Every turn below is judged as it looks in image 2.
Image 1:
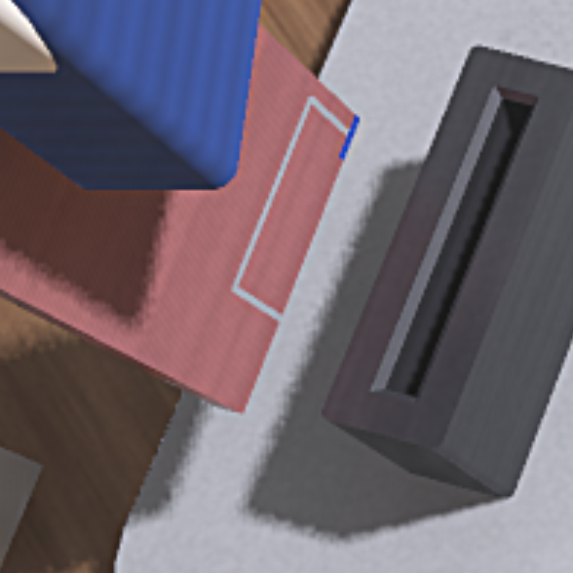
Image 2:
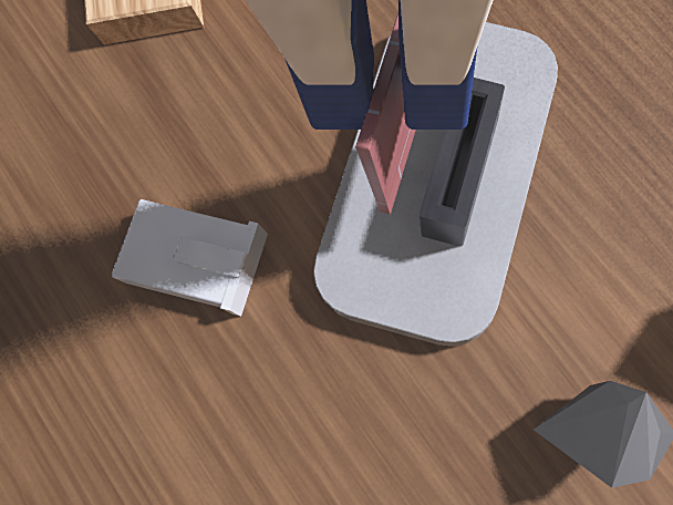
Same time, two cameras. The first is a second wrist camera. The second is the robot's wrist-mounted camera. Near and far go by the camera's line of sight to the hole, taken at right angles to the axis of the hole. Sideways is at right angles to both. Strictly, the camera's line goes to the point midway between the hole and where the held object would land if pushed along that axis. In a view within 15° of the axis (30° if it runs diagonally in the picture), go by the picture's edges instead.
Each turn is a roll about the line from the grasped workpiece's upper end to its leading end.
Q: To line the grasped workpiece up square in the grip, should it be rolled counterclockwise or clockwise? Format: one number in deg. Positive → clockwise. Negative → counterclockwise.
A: -15
